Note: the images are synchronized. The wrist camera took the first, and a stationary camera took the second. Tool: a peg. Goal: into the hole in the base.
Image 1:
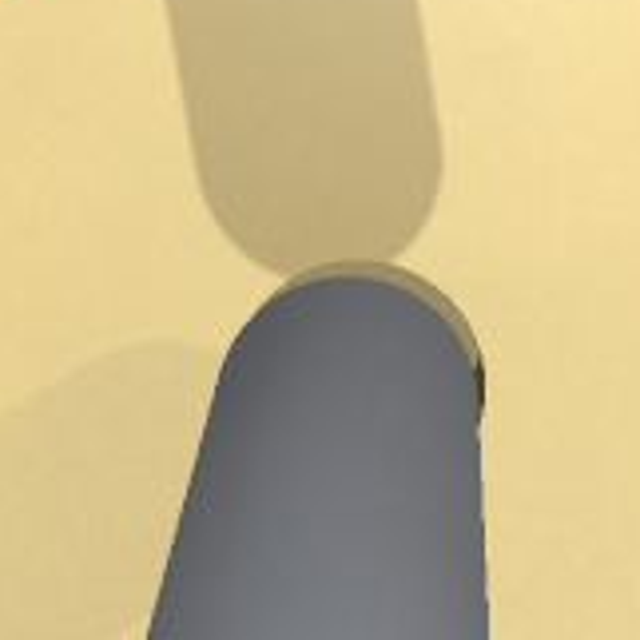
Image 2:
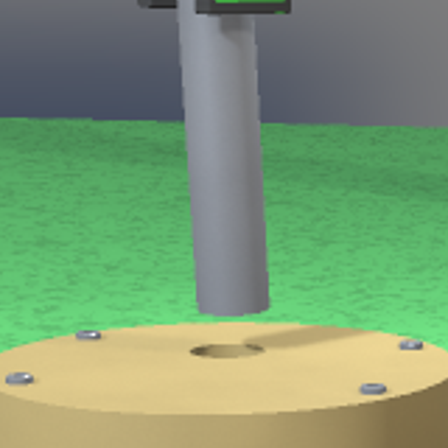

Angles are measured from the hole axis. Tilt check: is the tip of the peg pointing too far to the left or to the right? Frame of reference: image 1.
left
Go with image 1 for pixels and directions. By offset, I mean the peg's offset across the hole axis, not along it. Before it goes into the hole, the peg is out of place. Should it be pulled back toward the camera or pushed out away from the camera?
Pushed out
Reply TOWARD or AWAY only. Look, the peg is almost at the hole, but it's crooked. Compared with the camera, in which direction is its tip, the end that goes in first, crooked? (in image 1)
TOWARD
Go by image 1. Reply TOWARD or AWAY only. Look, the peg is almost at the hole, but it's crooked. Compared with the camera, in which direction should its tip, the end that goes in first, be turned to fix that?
AWAY
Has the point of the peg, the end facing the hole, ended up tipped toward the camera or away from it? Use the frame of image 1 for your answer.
Toward the camera
